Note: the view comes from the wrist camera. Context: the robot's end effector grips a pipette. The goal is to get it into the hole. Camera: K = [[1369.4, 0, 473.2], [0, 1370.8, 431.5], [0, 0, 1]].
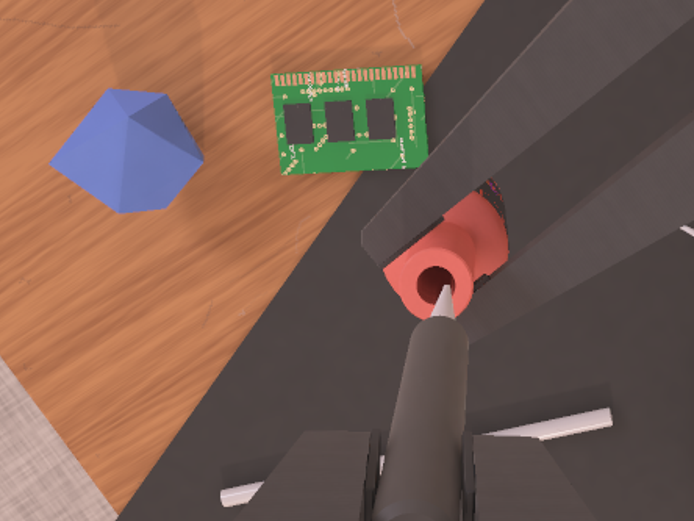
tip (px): (447, 287)
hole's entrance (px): (435, 285)
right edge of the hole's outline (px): (455, 285)
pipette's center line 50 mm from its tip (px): (437, 361)
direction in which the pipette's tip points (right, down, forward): [0.01, -0.31, 0.95]

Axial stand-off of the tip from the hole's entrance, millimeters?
Unclear when looking along the axis: roughly 7 to 33 mm. A look from the side would settle it.
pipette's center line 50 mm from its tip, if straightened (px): (436, 346)
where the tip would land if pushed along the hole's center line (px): (448, 278)

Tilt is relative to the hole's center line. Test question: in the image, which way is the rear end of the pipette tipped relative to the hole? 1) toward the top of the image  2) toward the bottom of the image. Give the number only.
2

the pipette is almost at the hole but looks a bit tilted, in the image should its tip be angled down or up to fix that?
its tip should be angled down.

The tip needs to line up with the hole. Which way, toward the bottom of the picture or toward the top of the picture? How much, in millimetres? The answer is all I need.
down, 1 mm

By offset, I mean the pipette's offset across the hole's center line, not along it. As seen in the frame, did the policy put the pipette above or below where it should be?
Above
